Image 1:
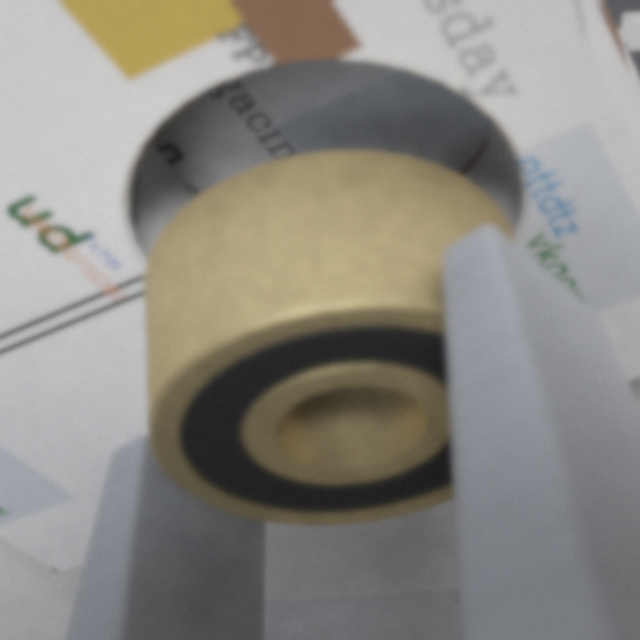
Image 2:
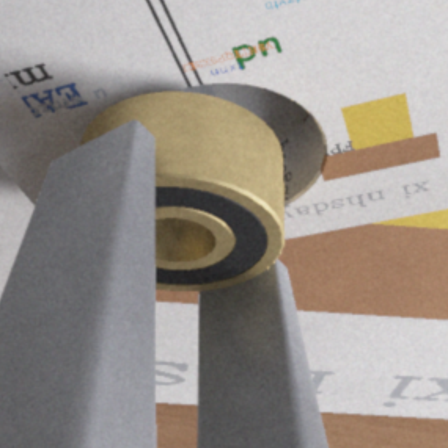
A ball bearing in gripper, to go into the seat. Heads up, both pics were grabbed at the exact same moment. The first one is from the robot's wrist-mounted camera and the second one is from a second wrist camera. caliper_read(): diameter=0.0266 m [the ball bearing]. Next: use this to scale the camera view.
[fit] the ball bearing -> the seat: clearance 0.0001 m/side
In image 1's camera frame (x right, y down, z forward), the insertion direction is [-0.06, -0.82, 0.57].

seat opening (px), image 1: (328, 220)
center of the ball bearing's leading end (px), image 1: (333, 285)
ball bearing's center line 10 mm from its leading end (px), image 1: (347, 400)
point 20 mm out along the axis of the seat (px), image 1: (341, 465)
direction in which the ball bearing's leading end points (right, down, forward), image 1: [-0.12, -0.83, 0.54]
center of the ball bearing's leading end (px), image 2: (180, 161)
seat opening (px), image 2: (222, 159)
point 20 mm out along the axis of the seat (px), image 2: (225, 288)
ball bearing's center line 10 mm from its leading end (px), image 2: (176, 224)
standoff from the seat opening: 1.0 mm
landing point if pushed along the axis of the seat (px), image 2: (180, 155)
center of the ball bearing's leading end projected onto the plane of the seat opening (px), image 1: (332, 274)

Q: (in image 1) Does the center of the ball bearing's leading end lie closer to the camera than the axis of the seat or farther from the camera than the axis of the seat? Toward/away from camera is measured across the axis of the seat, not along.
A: farther

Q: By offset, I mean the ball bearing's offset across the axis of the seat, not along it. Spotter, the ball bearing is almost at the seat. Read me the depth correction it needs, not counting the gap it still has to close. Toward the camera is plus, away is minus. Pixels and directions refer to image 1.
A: +5.6 mm

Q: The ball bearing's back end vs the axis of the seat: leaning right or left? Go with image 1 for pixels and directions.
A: right

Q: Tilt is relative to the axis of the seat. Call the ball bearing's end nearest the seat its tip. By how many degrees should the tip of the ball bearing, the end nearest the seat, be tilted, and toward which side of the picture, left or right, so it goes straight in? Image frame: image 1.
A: 3° to the right

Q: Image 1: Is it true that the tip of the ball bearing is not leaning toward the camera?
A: No

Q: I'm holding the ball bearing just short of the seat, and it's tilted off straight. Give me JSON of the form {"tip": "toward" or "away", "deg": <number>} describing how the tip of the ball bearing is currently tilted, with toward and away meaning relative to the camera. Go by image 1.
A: {"tip": "toward", "deg": 2}

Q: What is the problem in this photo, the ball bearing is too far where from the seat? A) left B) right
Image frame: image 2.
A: A
